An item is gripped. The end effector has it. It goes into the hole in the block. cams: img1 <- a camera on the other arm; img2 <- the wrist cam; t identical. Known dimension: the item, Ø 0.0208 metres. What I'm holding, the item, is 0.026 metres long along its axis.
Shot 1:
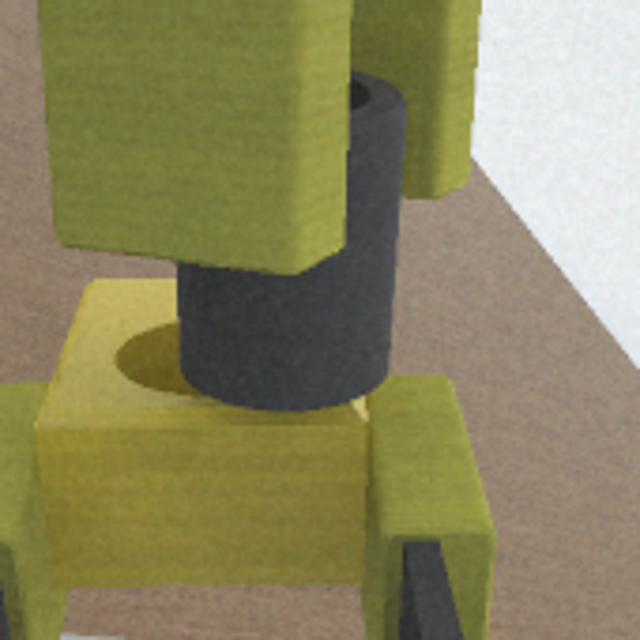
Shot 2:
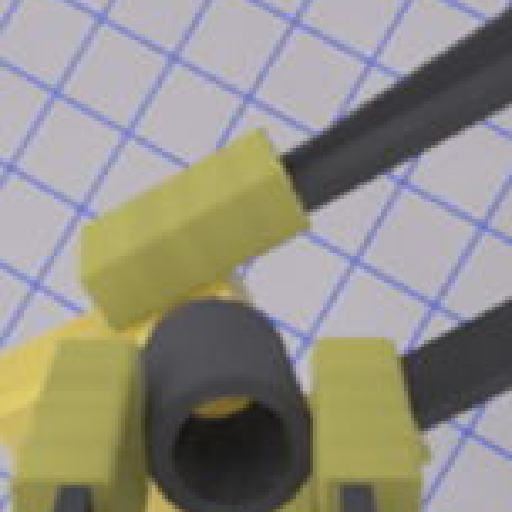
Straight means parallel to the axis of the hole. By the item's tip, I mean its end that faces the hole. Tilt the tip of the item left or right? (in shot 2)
Right
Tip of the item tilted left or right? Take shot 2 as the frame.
Left
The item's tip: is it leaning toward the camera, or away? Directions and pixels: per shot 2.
away
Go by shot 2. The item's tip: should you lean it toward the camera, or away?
toward
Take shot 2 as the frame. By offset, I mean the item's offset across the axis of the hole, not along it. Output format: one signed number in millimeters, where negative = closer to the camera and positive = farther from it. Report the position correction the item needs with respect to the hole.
9.7
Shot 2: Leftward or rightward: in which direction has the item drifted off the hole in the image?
Rightward
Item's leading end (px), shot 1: (284, 361)
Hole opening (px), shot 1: (217, 354)
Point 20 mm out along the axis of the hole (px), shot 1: (209, 160)
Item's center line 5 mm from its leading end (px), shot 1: (285, 314)
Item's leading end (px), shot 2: (214, 368)
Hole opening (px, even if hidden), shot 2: (188, 423)
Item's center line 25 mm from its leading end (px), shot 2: (232, 449)
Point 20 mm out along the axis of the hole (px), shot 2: (192, 497)
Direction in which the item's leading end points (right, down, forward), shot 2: [-0.14, -0.48, 0.87]
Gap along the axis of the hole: 2.4 mm
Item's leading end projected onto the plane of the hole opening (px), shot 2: (213, 361)
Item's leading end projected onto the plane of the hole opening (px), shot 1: (284, 383)
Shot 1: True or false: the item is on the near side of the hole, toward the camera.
True
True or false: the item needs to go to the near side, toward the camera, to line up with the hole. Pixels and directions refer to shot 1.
False
